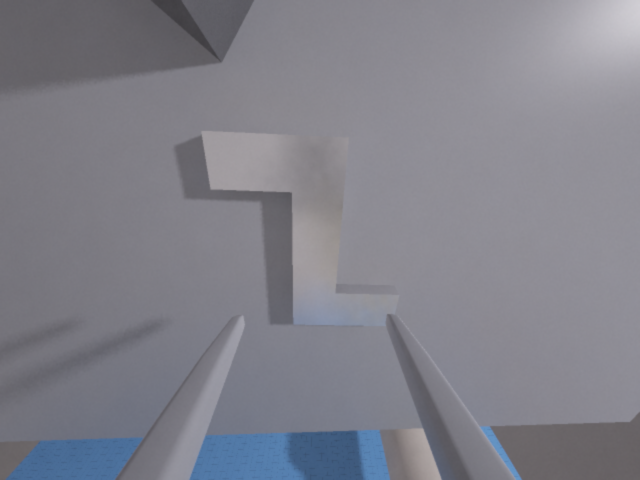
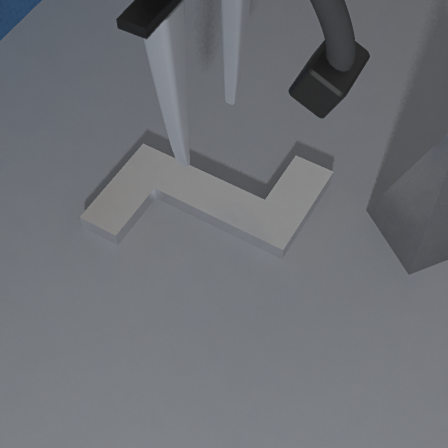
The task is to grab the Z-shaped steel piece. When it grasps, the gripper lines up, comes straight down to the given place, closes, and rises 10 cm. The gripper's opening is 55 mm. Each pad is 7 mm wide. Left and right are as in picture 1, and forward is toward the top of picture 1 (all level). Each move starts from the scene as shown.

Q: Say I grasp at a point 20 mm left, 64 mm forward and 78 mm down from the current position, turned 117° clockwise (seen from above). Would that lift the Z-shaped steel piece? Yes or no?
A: No

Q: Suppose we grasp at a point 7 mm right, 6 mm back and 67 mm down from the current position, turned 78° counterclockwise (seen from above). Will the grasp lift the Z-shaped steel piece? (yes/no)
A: no

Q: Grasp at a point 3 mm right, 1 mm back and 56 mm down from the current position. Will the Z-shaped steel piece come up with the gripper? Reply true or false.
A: false

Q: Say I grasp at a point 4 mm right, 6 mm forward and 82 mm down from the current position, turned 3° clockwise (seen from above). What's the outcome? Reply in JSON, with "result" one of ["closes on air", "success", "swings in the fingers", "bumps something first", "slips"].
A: {"result": "bumps something first"}

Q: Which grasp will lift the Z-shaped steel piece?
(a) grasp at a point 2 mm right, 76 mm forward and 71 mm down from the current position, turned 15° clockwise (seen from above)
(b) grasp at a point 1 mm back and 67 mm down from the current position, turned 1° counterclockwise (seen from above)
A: (b)
